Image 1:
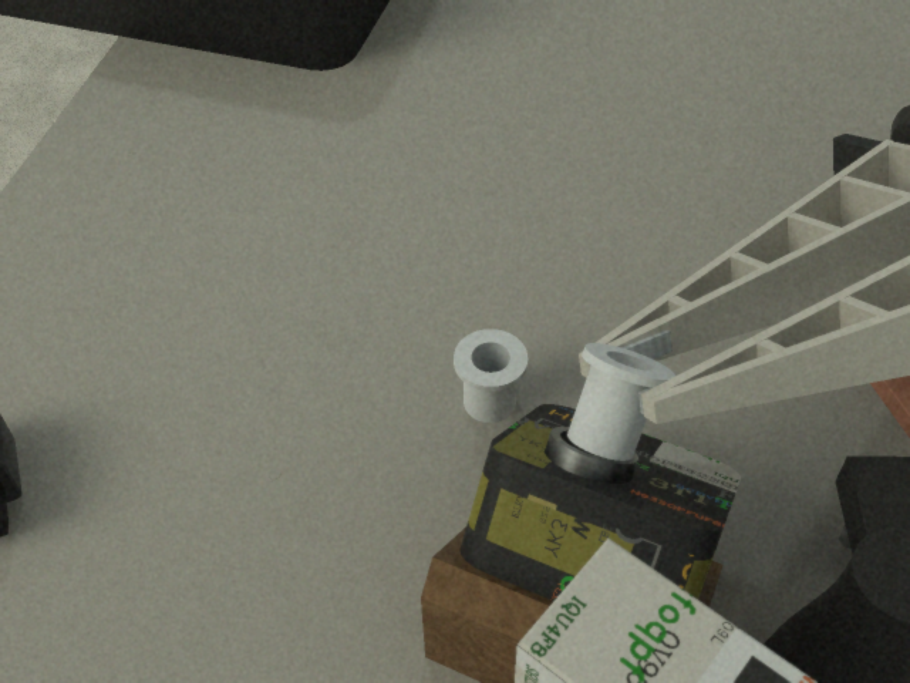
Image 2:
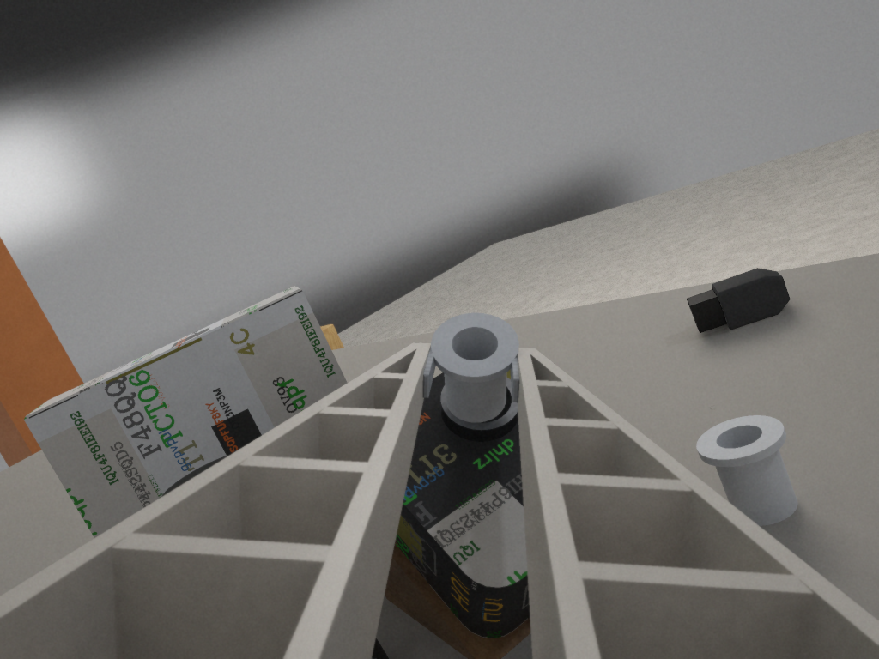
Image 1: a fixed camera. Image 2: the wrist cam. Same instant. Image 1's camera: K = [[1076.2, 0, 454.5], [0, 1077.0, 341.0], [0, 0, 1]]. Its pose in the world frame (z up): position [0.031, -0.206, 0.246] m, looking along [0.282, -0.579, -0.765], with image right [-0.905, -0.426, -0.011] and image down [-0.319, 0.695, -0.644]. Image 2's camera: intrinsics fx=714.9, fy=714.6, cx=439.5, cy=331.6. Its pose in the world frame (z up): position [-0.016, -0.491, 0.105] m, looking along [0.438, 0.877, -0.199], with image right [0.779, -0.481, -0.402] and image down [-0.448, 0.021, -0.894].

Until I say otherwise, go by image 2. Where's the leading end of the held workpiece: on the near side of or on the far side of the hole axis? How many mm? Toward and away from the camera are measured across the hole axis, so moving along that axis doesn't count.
Near side, 0.6 mm
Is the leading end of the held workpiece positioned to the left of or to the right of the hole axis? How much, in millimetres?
Left, 1.1 mm
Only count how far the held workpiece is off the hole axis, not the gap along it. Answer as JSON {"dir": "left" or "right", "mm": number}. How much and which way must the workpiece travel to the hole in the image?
{"dir": "right", "mm": 1.1}
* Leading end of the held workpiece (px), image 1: (600, 445)
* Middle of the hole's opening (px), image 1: (594, 444)
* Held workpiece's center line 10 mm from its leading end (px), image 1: (614, 403)
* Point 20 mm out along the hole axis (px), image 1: (621, 359)
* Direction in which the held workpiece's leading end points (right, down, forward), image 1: [-0.29, 0.92, 0.25]
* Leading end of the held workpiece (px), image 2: (475, 398)
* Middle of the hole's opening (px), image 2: (480, 398)
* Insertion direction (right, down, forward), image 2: [0.01, 0.71, 0.71]
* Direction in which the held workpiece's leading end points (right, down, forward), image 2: [0.05, 0.70, 0.71]
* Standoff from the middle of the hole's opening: 0.4 mm
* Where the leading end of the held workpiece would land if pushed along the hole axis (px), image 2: (475, 399)
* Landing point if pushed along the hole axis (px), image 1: (599, 447)
